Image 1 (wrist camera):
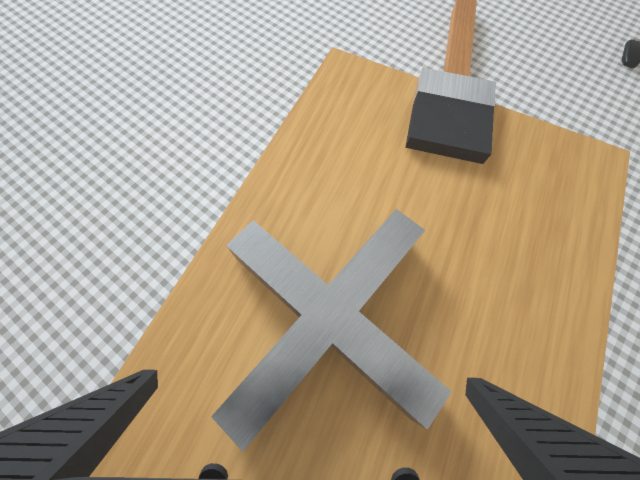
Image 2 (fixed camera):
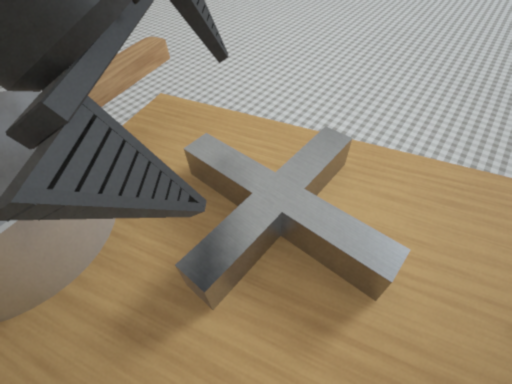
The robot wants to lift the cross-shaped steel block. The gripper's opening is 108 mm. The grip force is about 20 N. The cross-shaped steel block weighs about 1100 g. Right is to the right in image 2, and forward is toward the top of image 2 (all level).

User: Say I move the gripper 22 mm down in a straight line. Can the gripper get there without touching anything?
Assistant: Yes
